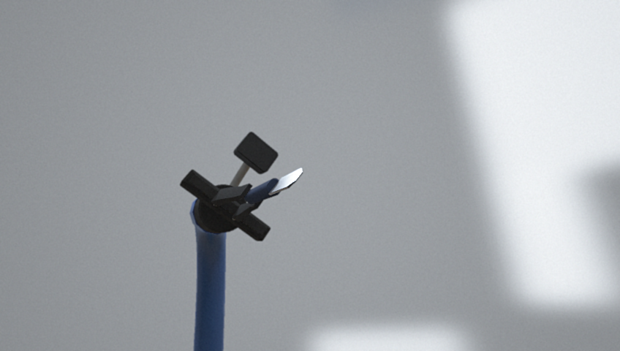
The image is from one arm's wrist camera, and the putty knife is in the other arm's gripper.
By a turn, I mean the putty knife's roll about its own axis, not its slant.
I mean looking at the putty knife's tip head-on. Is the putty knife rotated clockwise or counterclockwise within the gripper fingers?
Clockwise
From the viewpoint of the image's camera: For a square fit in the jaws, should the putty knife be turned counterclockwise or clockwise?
Counterclockwise
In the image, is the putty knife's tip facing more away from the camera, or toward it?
Toward
